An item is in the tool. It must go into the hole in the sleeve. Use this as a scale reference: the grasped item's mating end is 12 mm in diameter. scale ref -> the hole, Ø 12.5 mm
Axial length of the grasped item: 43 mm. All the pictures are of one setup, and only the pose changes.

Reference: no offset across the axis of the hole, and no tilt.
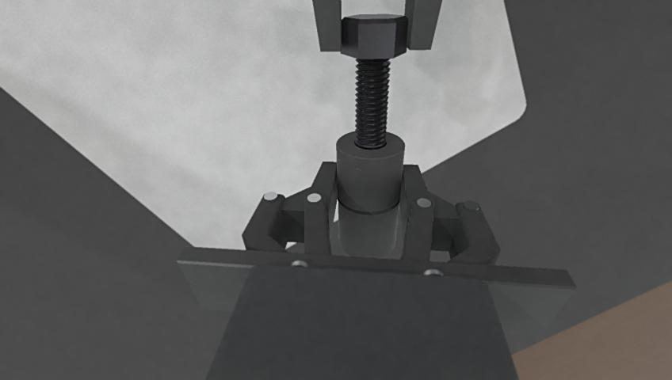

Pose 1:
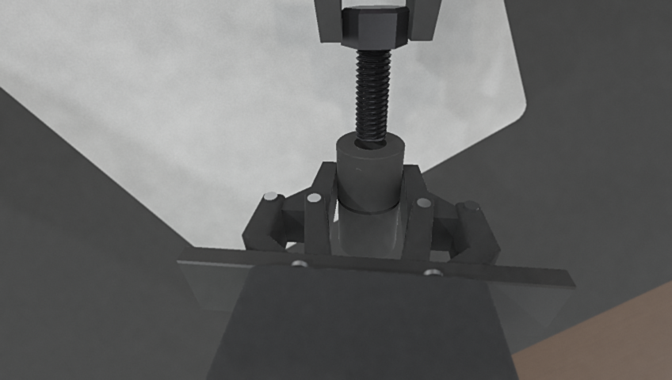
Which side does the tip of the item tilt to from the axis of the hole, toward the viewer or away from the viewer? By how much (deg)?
0°

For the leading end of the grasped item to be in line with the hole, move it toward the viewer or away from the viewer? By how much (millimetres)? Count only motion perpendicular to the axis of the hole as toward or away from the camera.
0.0 mm

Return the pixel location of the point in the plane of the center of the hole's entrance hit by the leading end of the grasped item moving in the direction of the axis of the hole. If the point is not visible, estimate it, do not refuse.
(370, 142)

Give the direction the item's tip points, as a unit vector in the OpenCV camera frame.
[0.02, 0.84, 0.54]

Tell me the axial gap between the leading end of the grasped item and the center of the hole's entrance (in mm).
2.7

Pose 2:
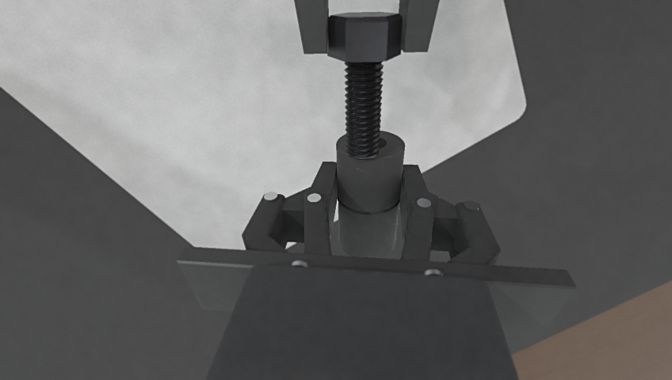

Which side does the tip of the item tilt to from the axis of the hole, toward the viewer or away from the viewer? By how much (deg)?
0°

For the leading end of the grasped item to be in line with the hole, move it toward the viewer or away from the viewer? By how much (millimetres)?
11.7 mm away

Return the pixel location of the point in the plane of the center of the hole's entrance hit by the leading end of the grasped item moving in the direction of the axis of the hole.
(362, 156)

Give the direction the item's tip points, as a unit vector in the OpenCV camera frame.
[0.02, 0.84, 0.54]

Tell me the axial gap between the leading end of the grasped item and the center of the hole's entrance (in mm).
1.6

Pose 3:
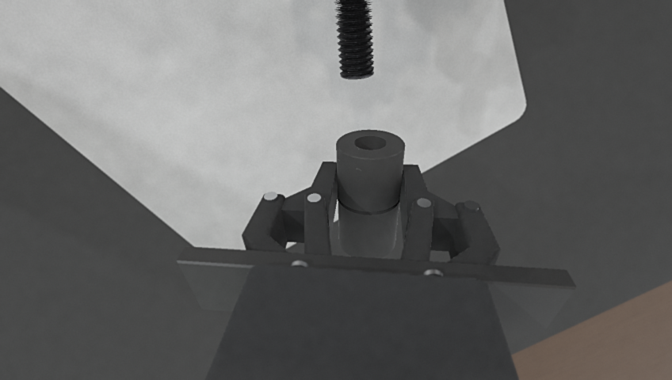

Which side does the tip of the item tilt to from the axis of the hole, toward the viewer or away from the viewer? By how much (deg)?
0°

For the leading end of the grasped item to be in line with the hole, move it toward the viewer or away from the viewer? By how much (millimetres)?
0.9 mm toward

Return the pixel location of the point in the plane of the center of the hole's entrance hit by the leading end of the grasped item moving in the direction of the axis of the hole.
(356, 141)

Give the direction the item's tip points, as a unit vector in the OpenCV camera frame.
[0.09, 0.83, 0.55]

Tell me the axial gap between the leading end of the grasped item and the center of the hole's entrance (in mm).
24.8

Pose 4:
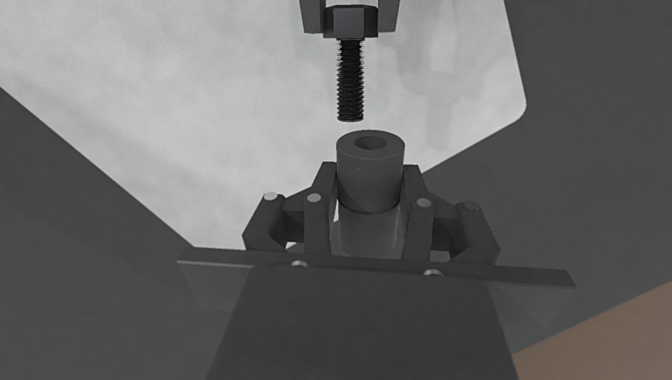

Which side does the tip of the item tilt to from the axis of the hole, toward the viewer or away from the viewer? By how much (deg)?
8° toward

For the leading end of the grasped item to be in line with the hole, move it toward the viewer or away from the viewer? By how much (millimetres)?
19.7 mm toward

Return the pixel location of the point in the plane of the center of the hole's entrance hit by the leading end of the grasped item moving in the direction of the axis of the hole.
(350, 123)

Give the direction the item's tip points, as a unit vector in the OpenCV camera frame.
[0.01, 0.91, 0.42]

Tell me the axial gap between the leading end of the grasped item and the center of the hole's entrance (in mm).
1.9

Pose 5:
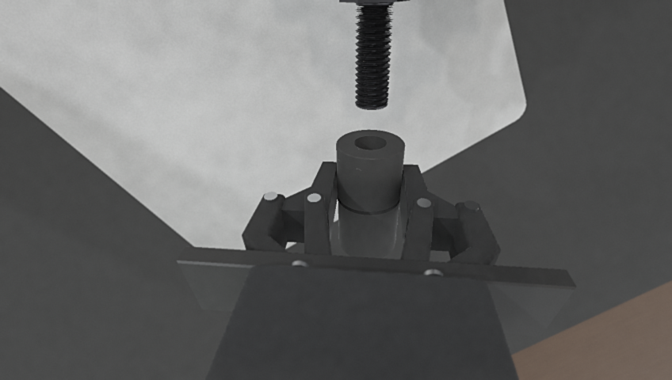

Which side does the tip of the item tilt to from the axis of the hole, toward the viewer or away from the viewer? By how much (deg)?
0°

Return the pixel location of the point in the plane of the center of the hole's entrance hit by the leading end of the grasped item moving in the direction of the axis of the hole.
(370, 142)

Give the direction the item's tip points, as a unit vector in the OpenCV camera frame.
[0.02, 0.84, 0.54]

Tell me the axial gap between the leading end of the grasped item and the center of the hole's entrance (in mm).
14.7

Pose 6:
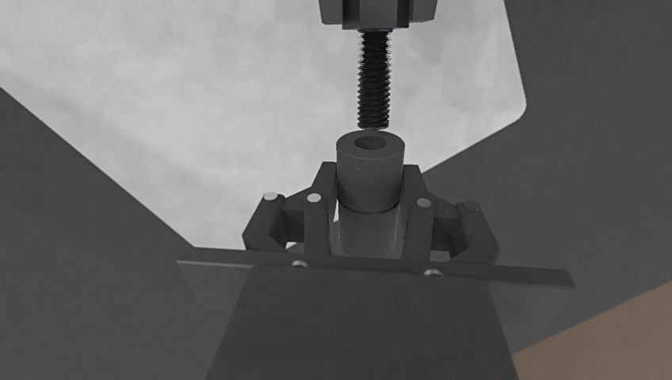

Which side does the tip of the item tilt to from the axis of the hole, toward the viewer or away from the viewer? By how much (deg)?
8° toward

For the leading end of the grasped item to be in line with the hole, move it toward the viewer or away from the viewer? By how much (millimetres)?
1.4 mm away

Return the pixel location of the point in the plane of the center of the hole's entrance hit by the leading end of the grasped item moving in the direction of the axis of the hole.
(372, 144)

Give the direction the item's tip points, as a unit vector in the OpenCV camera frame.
[0.02, 0.91, 0.42]

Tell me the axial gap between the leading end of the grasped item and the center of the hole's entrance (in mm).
7.2

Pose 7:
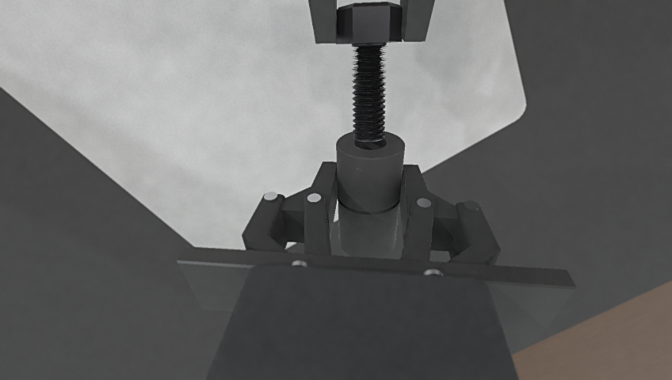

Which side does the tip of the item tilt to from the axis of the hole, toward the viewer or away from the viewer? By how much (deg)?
9° toward

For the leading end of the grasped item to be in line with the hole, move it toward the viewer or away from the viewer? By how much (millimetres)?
3.6 mm away

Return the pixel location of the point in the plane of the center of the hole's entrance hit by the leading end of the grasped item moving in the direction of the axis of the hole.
(368, 146)

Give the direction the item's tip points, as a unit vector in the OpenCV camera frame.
[0.03, 0.92, 0.40]

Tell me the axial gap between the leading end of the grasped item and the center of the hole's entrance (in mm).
3.4
